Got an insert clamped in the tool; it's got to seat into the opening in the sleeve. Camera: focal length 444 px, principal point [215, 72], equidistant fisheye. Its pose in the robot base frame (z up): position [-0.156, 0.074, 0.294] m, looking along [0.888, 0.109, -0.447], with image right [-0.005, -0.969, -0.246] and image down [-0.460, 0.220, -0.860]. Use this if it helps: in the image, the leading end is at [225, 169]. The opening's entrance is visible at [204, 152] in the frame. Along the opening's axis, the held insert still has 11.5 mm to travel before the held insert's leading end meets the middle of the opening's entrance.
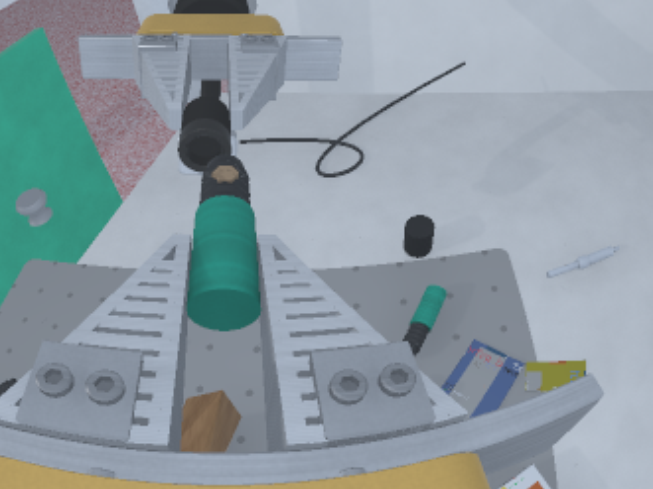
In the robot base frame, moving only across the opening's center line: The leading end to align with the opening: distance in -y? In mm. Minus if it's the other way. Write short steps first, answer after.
Move right ≈ -6.9 mm, along [-0.02, -0.97, -0.26]
Move away from the camera ≈ 1.5 mm, along [-0.06, 0.26, -0.96]
y: -6.9 × -0.97 + 1.5 × 0.26 = 7.1 mm
Answer: -7.1

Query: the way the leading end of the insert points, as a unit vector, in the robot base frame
[1.00, -0.01, -0.08]

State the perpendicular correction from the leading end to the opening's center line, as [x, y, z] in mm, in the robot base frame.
[0.0, 7.0, 0.3]

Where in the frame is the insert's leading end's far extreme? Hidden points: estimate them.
[225, 183]

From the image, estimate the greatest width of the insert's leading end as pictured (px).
36 px

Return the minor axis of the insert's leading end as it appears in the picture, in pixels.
29 px

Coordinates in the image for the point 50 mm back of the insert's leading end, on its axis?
[223, 295]

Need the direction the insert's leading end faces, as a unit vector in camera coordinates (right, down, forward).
[0.03, -0.40, 0.92]

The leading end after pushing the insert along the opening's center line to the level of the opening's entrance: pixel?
[225, 148]

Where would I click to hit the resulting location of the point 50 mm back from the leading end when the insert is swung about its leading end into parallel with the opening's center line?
[227, 297]
